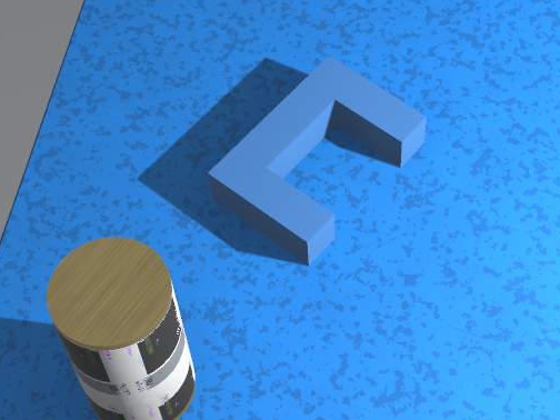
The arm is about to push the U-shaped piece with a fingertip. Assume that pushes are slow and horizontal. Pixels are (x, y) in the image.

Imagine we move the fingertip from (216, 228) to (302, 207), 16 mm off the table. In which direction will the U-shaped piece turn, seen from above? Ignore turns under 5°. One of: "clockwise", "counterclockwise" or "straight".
counterclockwise
